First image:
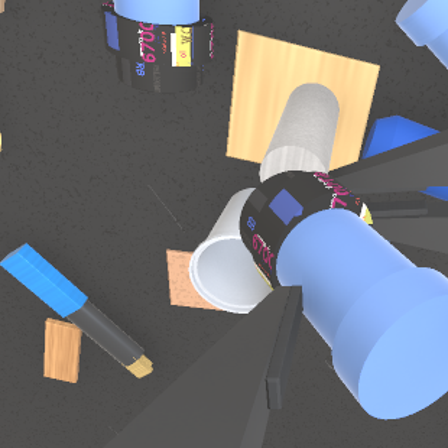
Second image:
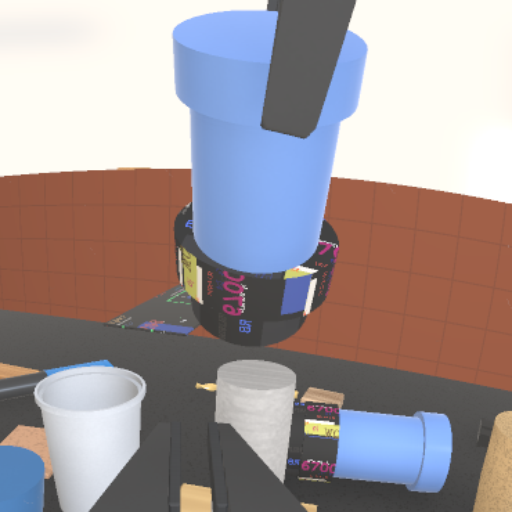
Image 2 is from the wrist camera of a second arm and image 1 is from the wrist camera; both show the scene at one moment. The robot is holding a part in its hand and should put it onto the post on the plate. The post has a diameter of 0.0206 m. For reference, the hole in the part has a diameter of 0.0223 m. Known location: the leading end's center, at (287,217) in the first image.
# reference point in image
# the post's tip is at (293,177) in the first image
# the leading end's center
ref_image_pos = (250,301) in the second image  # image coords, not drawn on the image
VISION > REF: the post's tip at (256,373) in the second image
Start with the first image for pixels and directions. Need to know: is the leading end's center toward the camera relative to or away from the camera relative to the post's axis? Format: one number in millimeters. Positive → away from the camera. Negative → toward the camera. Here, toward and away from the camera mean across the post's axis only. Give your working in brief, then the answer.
The first image: leading end at (287,217), post at (293,177)
The second image: leading end at (250,301), post at (256,373)
Let g be the gap along the axis, d the offset away from the first image's camera, and s the offset to the right in the first image
s ≈ 1.6 mm
In the first image it looks 11.3 mm out along the axis: 0.47 g + 0.89 d - 0.01 s = 11.3
In the second image it looks 17.6 mm out along the axis: 0.93 g + 0.08 d - 0.36 s = 17.6
Solving: g = 19.3 mm, d = 2.5 mm
So: 2.5

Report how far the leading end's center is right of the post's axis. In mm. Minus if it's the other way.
1.6

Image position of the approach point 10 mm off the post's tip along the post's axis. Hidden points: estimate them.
(288,192)

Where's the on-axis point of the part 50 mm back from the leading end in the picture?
(382,315)

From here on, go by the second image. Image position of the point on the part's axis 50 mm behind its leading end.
(265,115)

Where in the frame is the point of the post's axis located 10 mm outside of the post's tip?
(259,337)

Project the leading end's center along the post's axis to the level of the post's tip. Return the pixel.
(245,374)

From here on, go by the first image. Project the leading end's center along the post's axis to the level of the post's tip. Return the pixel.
(296,185)

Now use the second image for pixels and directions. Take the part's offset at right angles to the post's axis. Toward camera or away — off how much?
0.9 mm toward the camera.

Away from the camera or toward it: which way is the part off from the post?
toward

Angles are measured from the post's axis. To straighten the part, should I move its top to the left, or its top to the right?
Top to the left
